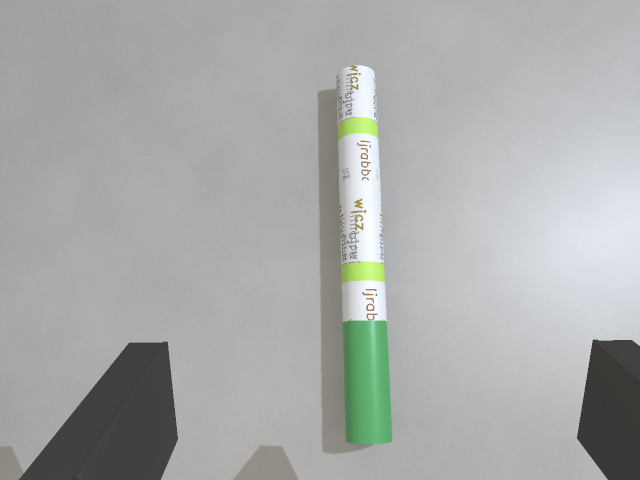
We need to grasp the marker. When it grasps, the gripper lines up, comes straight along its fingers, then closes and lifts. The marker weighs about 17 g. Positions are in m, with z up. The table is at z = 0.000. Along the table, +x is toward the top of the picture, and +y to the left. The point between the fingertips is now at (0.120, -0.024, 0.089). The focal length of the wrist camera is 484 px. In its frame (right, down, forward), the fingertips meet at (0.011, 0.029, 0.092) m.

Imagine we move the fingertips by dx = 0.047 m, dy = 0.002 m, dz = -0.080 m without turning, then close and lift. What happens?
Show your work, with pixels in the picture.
Open fingertips: (242, 246) and (451, 244)
Their height above the table: 0.010 m
Way in: clear.
The fingers overlap it by 0.013 m from their tips.
Width at the pads: 0.016 m
Once gripped, the pads press on it head-on.
Weight: about 17 g
Center of mass: (361, 242)
The pads can hold that.
Answer: It's held firmly, and lifts cleanly.

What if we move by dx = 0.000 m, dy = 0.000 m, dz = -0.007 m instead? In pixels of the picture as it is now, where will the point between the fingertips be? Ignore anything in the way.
(374, 388)

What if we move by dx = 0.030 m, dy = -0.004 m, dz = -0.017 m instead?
(384, 256)
